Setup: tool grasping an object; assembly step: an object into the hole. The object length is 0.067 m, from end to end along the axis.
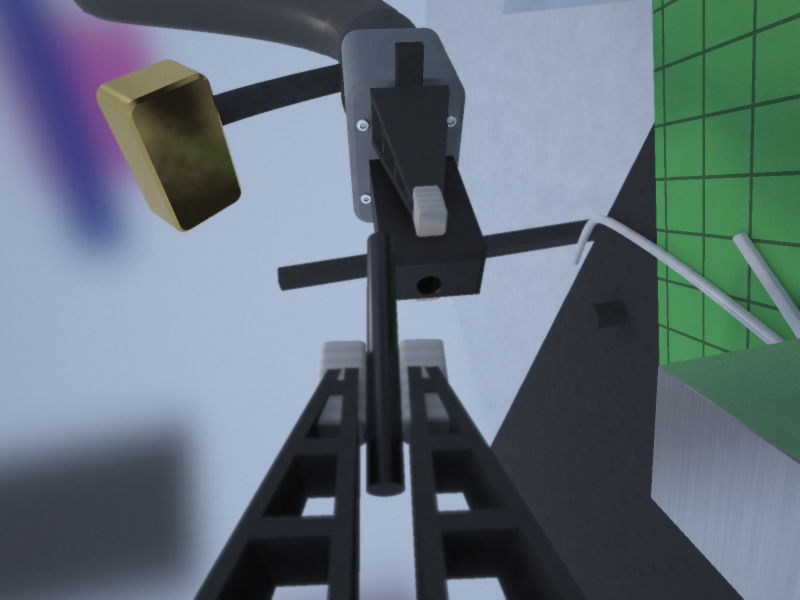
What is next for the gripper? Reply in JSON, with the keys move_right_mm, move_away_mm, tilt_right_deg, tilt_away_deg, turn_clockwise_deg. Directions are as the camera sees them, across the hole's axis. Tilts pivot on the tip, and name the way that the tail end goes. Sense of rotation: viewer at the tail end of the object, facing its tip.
{"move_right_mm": 11.7, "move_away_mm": 26.7, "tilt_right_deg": 5, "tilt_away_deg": -3, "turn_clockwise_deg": 0}

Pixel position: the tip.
[380, 241]

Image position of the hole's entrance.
[429, 285]

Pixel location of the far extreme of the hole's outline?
[430, 294]

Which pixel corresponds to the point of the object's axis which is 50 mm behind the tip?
[383, 408]

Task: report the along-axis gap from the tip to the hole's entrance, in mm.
6.4 mm

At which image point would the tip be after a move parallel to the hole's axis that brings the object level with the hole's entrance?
[378, 227]
